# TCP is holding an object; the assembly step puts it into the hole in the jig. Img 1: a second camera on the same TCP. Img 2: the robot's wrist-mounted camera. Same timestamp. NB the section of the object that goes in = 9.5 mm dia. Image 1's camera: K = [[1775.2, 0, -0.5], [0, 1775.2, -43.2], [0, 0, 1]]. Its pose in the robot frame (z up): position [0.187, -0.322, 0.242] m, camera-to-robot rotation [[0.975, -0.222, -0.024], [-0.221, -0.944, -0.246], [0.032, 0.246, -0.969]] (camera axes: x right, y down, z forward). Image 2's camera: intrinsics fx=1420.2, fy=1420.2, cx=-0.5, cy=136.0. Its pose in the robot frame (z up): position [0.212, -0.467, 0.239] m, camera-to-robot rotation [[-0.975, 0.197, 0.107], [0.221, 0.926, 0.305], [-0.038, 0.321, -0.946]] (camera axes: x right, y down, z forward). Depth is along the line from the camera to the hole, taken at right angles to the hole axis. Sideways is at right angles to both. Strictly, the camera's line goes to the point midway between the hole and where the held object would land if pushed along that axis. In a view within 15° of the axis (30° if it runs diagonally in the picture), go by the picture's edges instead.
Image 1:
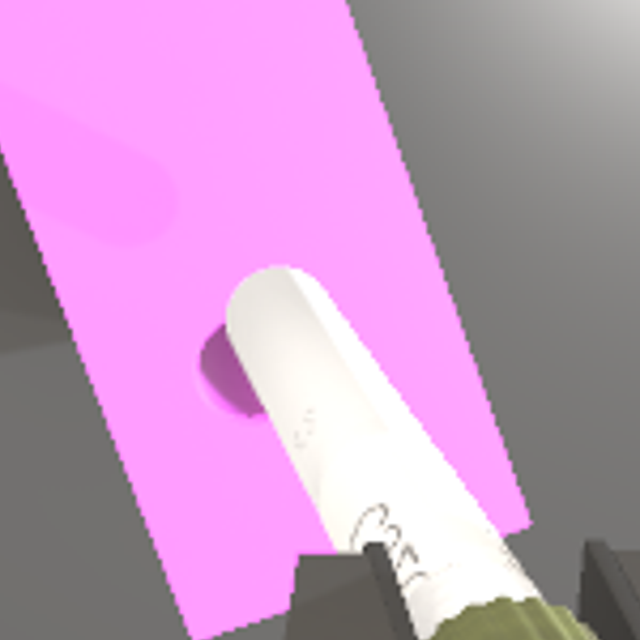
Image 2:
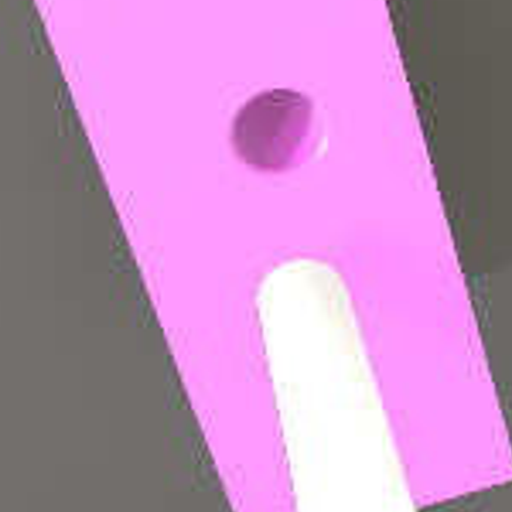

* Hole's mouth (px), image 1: (251, 368)
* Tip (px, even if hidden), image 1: (275, 314)
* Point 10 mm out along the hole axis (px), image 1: (265, 408)
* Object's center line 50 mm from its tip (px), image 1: (444, 593)
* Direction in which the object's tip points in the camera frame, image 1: [-0.06, -0.15, 0.99]
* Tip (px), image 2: (301, 294)
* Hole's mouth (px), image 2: (279, 133)
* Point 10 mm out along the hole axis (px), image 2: (296, 170)
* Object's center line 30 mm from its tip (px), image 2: (344, 465)
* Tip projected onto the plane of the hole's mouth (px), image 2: (274, 222)
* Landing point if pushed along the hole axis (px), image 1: (250, 255)

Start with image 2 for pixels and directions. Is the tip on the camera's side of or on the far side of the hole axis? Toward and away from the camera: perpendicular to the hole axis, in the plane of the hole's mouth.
Far side

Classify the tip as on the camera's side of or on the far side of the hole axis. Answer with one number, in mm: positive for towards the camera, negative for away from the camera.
-10.9

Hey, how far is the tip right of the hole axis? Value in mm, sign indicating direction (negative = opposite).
-4.4

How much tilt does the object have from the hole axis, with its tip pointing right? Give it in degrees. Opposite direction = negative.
+3

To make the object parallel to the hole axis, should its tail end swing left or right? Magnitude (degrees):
Right, 3°
